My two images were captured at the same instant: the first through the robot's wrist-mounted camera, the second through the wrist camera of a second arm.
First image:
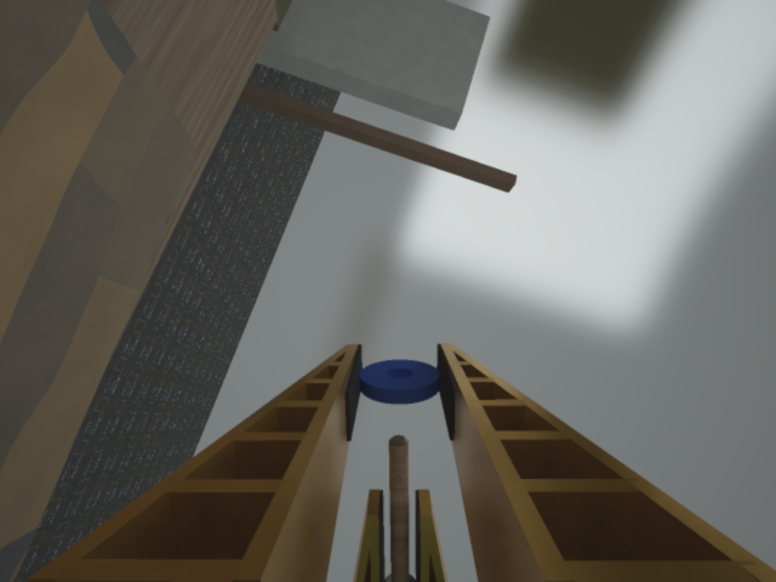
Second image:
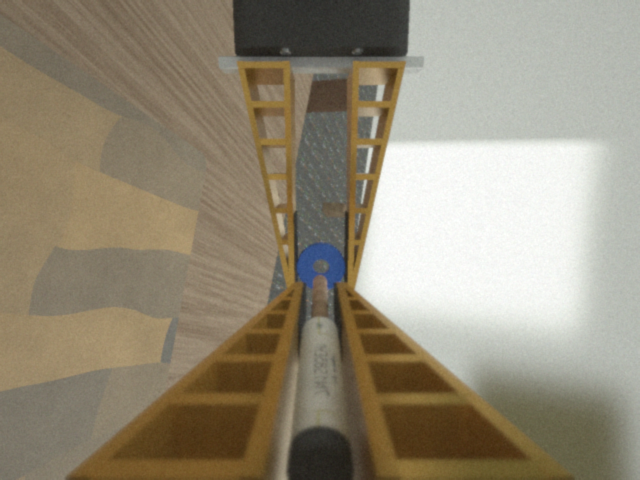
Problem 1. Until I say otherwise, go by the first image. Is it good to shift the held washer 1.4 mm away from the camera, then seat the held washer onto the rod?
Yes. It's already straight, so go ahead.

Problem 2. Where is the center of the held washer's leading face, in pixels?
(399, 387)

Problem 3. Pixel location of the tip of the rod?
(398, 438)

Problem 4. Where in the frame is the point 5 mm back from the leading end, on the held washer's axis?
(399, 373)

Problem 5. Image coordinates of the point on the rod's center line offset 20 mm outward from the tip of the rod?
(397, 384)

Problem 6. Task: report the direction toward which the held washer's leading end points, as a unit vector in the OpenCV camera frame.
[0.02, 0.98, 0.19]

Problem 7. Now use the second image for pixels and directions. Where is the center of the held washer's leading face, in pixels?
(321, 267)

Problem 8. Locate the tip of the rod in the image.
(319, 280)

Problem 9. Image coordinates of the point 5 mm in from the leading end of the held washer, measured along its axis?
(321, 265)

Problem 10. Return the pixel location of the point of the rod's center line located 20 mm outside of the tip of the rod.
(319, 269)

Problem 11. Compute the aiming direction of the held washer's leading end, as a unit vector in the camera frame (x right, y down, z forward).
[0.00, 0.20, -0.98]

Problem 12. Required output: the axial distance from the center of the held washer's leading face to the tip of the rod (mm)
19.6 mm

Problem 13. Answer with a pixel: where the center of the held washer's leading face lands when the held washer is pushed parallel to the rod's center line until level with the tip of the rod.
(321, 278)

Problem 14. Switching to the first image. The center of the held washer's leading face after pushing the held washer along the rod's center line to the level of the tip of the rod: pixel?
(400, 440)
